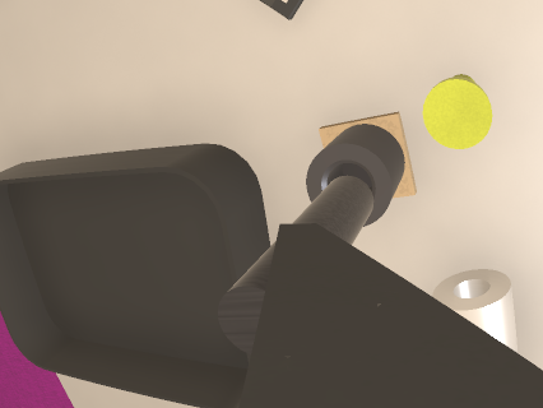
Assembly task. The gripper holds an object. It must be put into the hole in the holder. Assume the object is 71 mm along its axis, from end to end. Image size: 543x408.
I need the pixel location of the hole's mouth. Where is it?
(348, 186)
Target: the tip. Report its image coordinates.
(348, 200)
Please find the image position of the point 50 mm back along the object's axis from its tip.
(292, 274)
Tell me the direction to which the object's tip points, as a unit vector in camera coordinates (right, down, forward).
[0.45, -0.39, 0.80]
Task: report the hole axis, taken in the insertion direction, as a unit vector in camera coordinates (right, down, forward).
[0.45, -0.41, 0.79]
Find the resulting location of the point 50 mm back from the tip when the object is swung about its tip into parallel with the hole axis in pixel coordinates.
(292, 279)
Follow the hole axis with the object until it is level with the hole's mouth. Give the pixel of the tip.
(373, 164)
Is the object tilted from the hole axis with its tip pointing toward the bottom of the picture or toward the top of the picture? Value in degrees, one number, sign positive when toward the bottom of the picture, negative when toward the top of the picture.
1
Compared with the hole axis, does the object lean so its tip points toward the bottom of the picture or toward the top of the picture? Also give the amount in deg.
Down, 1°
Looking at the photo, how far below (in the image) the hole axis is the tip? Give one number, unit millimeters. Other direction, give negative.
-10.6
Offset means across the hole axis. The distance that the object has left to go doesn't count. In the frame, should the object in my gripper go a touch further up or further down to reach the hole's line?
down
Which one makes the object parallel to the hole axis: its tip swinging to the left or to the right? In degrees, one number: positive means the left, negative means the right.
0
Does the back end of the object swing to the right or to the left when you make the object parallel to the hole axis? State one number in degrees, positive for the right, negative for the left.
0
